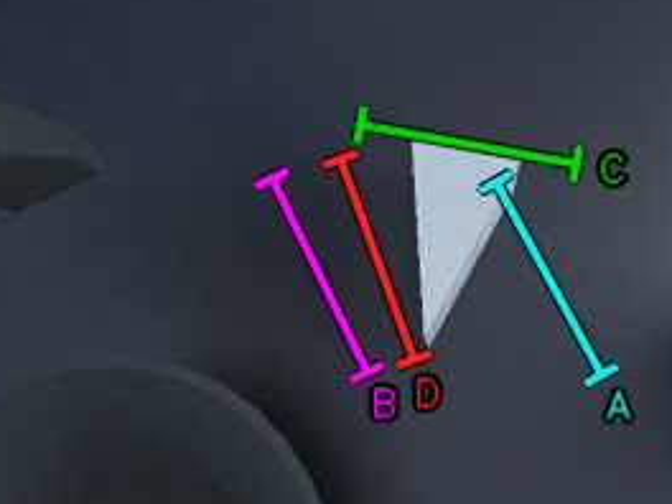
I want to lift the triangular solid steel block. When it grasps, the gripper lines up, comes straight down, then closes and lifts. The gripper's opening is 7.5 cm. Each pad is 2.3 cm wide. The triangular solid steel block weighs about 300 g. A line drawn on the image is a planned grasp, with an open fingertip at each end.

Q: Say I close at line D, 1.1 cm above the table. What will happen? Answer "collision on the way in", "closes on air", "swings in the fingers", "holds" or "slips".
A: holds
